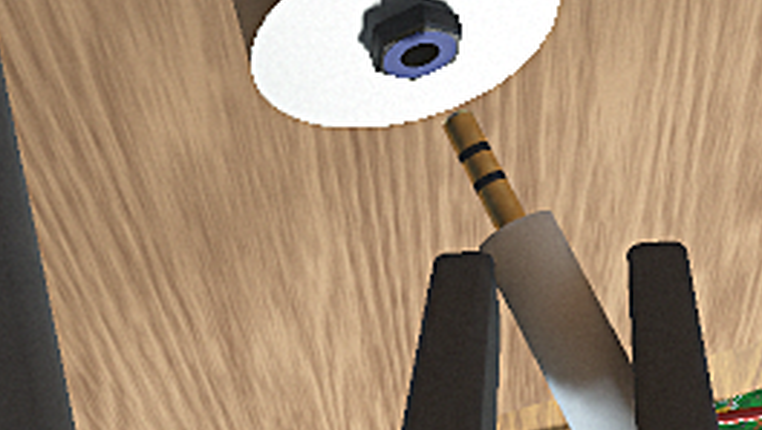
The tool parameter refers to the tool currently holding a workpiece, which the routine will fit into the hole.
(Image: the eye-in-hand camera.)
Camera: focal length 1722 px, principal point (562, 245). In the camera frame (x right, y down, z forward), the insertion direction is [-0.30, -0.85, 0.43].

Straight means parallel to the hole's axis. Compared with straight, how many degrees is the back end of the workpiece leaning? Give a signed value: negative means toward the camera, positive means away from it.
+12°
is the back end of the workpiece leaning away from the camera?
yes
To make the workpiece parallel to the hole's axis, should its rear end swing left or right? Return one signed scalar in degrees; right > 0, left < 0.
-9
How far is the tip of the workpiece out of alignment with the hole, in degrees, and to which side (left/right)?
9 degrees, left
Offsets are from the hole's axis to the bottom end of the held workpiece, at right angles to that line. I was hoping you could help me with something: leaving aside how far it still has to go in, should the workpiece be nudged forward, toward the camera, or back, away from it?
forward
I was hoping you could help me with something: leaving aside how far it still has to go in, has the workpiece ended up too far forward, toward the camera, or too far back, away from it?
back
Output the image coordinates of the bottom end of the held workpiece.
(455, 115)
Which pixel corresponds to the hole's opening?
(420, 54)
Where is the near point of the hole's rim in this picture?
(416, 44)
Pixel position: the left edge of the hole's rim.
(400, 61)
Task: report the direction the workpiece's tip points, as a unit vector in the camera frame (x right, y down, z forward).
[-0.46, -0.86, 0.22]
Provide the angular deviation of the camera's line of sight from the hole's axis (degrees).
57
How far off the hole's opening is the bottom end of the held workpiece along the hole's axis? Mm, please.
6.2 mm
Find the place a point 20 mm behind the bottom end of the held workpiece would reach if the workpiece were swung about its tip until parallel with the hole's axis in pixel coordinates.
(510, 280)
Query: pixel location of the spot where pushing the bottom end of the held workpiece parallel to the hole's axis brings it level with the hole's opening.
(439, 68)
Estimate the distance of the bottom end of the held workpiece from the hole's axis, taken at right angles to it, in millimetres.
3.9
